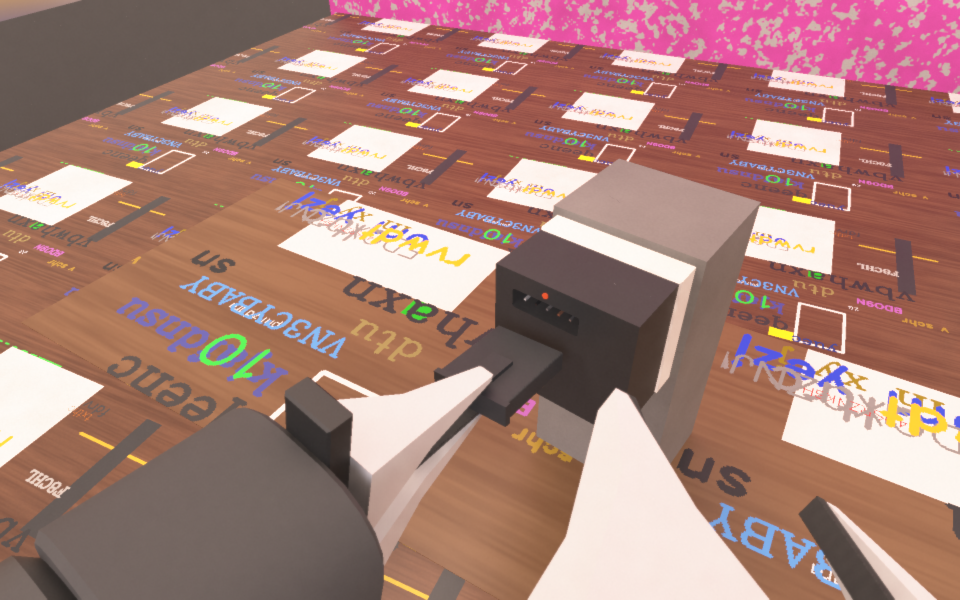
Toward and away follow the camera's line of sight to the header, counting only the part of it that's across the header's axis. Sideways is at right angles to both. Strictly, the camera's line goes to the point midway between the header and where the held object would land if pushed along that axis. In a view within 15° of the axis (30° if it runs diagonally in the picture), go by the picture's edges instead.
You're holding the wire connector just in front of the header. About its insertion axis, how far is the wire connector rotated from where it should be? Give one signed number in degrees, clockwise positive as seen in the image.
-4°
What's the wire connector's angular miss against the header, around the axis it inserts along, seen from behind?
4 degrees counterclockwise
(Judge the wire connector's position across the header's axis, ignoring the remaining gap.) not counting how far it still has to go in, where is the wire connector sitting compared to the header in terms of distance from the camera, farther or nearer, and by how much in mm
farther, 5.8 mm
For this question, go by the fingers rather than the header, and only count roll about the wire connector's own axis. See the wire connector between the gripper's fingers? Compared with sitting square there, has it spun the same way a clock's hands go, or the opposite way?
It has spun the opposite way to a clock's hands, by 14°.
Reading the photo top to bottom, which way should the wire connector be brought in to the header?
Toward the top
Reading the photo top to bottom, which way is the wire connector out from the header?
Toward the bottom
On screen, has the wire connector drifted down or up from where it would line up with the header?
Down
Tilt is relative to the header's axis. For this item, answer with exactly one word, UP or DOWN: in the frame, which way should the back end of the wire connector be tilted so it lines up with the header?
DOWN
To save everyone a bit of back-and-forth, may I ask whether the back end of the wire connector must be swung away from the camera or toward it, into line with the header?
Away
